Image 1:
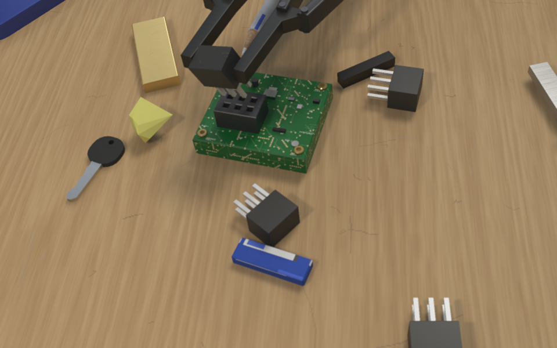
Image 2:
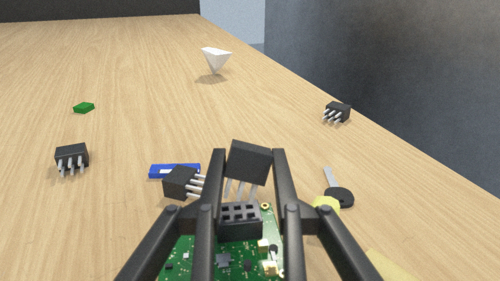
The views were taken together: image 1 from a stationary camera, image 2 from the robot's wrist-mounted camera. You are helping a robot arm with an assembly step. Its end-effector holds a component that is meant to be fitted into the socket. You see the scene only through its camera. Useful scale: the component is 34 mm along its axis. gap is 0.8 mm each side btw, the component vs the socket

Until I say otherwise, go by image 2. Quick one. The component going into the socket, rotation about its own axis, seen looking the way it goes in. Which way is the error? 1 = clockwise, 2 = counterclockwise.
1

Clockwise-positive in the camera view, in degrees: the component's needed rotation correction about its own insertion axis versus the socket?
-8°

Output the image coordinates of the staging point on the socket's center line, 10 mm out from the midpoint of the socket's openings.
(237, 199)

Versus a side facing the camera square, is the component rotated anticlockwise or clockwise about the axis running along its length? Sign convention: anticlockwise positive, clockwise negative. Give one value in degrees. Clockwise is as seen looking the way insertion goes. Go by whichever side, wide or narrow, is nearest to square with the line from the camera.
7

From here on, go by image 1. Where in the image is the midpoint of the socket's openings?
(239, 102)

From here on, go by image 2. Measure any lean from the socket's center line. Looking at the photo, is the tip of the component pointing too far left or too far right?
It's pointing too far left.

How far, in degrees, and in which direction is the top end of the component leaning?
16° to the right

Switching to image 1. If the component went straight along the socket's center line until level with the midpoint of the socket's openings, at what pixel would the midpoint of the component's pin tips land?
(239, 102)

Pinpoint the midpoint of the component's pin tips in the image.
(237, 89)

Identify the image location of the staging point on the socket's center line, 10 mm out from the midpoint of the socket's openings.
(237, 91)

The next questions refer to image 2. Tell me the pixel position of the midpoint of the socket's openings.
(238, 211)

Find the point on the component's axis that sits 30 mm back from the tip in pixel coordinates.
(250, 153)

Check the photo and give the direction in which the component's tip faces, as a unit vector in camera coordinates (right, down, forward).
[-0.26, 0.94, 0.24]

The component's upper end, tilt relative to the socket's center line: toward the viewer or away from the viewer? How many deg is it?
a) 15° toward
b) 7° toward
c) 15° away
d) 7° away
c

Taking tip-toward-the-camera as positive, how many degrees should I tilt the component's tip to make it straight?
-15 degrees

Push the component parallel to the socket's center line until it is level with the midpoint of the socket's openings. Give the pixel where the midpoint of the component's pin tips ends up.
(238, 211)

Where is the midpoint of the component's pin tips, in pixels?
(238, 197)

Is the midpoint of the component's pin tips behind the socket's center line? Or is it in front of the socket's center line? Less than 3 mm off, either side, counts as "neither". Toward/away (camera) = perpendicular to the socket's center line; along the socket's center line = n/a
neither
